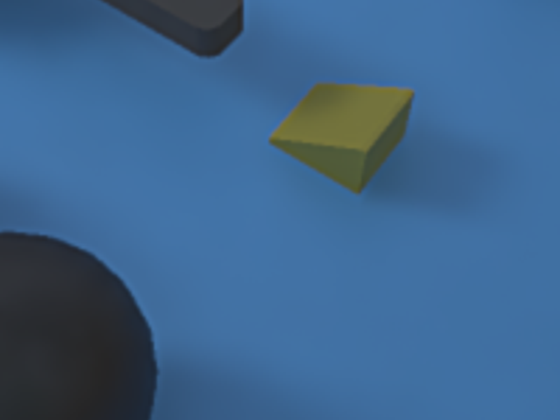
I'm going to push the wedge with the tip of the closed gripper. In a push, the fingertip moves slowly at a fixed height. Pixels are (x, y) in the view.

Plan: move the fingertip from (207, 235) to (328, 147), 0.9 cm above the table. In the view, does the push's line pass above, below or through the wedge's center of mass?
Through it

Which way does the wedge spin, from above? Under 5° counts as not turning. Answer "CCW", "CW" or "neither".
neither
